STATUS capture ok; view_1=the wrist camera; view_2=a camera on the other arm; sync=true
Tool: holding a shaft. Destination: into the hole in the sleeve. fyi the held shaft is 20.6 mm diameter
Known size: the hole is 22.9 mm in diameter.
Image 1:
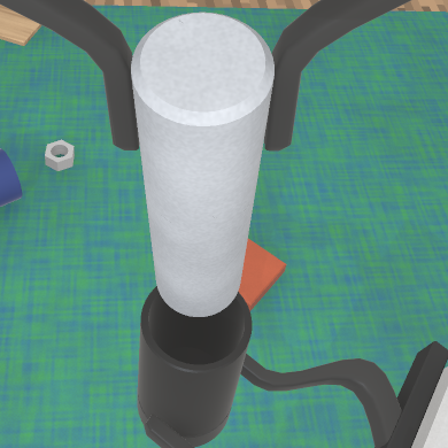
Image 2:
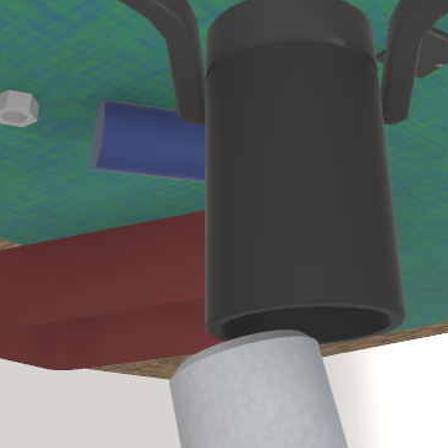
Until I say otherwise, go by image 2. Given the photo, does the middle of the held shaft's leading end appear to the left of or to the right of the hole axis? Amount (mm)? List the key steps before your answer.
Tip at x=242, y=354, hole at x=305, y=327
Gap along the axis ≈ 2.1 mm
Pushed straight in, it lands at x=242, y=338
Its miss has a component of 63.9 px to the left
Scale that way ≈ 7.43 px/mm
Offset = 63.9 / 7.43 = 8.6 mm
Answer: 8.6 mm left
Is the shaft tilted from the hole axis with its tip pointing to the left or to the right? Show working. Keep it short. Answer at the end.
Tip at x=242, y=354
10 mm back along its center line: x=260, y=429
If it were straight, that would be at x=244, y=433
The difference has a component of 16.7 px to the right
At about 7.7 px/mm, that's 16.7 / 7.7 = 2.2 mm
Its tail end leans asin(2.2 / 10) = 13° that way, so its tip points to the left
Answer: Left
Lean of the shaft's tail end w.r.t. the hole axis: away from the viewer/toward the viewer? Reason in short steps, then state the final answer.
If it were straight, the shaft would be seen about 80° from end-on
It's seen about 76° from end-on
Its tail end leans 80 - 76 = 4° toward the viewer, so its tip points away from the viewer
Answer: Toward
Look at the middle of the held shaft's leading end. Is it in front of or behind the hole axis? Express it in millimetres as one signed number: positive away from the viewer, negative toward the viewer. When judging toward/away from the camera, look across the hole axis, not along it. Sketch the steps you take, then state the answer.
Image 2: tip at x=242, y=354, hole at x=305, y=327
Image 1: tip at x=198, y=277, hole at x=196, y=319
Let g be the gap along the axis, d the offset away from image 2's camera, and s the offset to the right in image 2
s ≈ -8.6 mm
In image 2 it looks 3.1 mm out along the axis: 0.98 g + 0.2 d + 0.01 s = 3.1
In image 1 it looks -1.2 mm across the axis (right is positive): -0.9 d - 0.43 s = -1.2
Solving: g = 2.1 mm, d = 5.4 mm
Answer: 5.4
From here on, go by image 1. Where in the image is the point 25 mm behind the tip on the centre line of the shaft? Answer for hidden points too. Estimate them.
x=199, y=235
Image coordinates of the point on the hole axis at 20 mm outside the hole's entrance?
x=204, y=271
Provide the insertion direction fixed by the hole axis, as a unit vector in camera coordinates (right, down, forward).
[-0.08, 0.69, 0.72]
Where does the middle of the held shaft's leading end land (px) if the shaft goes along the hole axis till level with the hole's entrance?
x=197, y=282
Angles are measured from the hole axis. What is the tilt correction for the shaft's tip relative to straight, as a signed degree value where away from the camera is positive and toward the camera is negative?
-13°
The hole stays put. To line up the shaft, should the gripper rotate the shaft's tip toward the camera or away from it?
Rotate the tip 13° toward the camera.
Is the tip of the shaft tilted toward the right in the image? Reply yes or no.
yes
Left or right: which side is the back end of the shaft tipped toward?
Left
